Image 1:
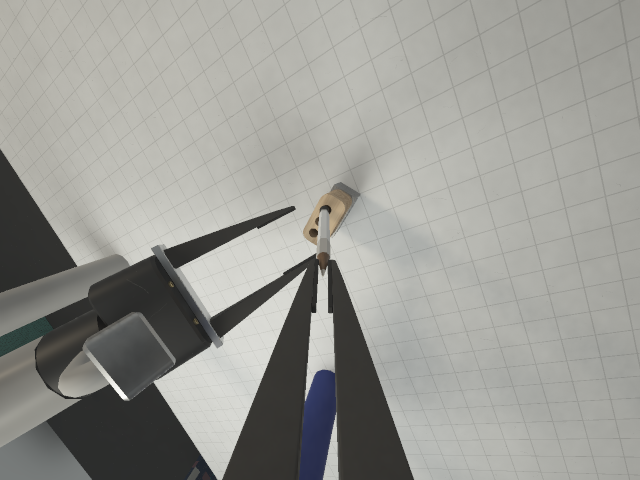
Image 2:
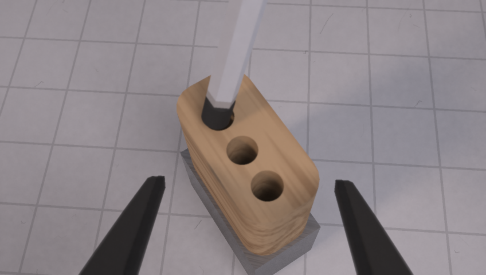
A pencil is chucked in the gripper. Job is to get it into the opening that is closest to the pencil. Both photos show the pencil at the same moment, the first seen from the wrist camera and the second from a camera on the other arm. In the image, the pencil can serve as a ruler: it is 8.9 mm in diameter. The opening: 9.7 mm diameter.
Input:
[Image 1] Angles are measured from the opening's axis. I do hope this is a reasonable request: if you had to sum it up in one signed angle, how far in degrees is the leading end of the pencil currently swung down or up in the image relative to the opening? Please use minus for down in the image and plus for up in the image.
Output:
+8°

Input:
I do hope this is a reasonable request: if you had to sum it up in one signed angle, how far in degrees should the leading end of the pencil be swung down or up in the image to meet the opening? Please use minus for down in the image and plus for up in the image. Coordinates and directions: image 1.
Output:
-8°

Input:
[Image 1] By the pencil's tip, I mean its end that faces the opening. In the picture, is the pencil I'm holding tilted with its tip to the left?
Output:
Yes

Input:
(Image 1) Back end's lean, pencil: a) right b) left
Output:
a

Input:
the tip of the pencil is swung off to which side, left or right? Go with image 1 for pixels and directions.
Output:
left

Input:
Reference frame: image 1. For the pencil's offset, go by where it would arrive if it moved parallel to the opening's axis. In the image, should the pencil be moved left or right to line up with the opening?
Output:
Right

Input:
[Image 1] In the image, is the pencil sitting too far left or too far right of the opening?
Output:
Left

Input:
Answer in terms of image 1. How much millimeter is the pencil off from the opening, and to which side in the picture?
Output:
1.8 mm to the left
